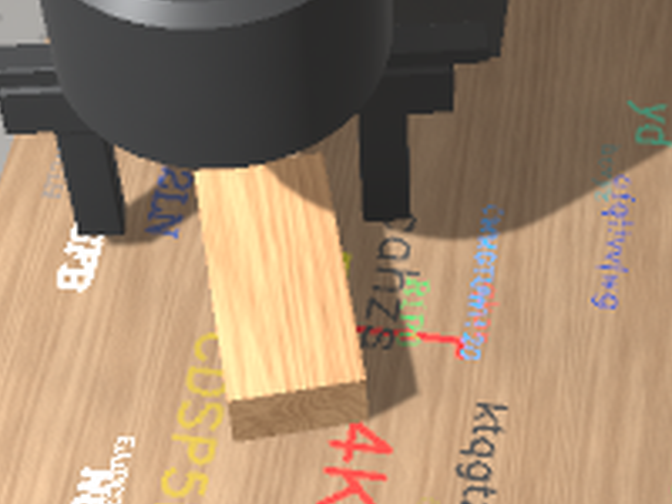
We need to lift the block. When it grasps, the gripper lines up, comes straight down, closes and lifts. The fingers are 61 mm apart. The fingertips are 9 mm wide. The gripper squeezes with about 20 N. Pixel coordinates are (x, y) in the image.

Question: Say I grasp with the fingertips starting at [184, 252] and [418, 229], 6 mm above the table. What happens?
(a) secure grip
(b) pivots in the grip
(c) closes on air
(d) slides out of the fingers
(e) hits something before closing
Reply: a
